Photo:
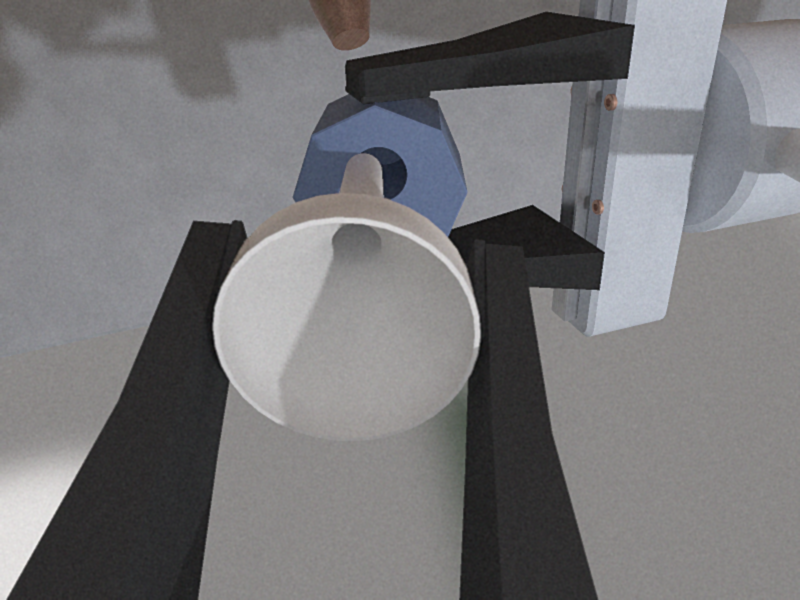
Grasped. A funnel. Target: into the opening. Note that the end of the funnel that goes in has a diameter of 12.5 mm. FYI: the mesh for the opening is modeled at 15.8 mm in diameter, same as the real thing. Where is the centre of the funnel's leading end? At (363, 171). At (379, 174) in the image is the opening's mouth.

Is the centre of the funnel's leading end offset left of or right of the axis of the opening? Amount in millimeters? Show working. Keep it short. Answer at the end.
Leading end at (363, 171), opening at (379, 174)
Gap along the axis ≈ 0.4 mm
Pushed straight in, it lands at (363, 170)
Its miss has a component of 15.8 px left
Scale that way ≈ 3.62 px/mm
Offset = 15.8 / 3.62 = 4.4 mm
=> Left, 4.4 mm
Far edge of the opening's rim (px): (373, 201)
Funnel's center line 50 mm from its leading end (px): (356, 248)
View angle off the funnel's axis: 18°
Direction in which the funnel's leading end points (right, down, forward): [-0.02, -0.50, 0.87]
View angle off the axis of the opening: 19°
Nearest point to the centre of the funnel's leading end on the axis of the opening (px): (378, 175)
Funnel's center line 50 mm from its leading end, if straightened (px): (346, 246)
